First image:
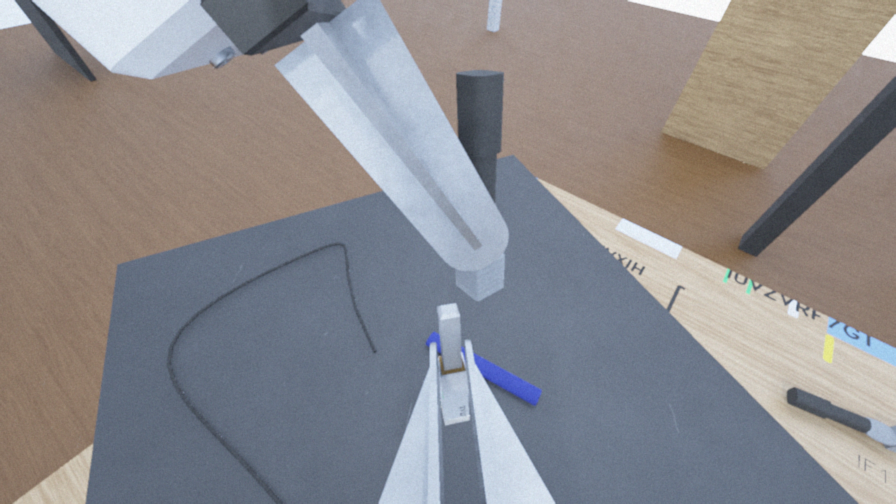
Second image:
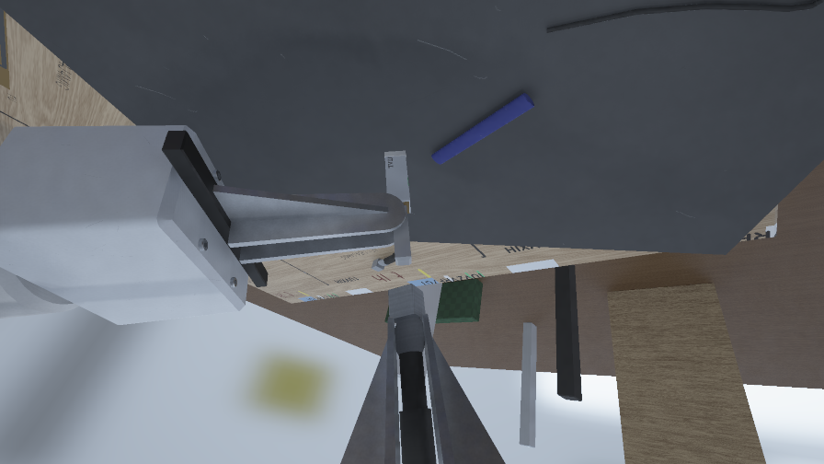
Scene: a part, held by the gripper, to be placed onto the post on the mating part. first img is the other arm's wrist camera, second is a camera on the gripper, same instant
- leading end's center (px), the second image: (405, 290)

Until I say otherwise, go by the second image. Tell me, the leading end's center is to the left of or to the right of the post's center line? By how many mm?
0.0 mm
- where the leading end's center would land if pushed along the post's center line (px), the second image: (404, 274)

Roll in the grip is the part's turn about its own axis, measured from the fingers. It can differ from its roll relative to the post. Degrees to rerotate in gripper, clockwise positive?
+26°

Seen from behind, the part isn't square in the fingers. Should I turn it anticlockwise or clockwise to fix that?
clockwise
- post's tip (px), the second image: (403, 262)
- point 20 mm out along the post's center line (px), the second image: (406, 304)
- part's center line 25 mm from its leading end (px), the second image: (410, 344)

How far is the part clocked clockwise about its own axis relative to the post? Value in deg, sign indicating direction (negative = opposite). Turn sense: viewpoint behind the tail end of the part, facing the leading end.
-26

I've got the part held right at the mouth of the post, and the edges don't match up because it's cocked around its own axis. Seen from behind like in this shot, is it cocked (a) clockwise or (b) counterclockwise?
b
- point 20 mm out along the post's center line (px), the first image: (445, 266)
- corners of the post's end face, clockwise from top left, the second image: (397, 260), (408, 259), (409, 264), (398, 265)
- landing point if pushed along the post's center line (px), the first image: (479, 303)
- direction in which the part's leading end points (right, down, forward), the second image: [-0.10, -0.84, 0.53]
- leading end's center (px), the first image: (479, 286)
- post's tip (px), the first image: (448, 309)

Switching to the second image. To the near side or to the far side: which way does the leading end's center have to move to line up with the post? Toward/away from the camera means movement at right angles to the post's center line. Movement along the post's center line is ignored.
near side

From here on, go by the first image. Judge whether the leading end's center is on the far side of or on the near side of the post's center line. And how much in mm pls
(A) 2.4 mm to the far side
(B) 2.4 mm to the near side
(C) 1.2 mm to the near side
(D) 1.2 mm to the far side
A

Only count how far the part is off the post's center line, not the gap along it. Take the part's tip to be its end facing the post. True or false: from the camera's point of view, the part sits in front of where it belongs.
False

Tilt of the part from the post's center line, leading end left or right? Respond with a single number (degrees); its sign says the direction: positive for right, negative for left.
0

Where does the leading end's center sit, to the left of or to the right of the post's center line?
right
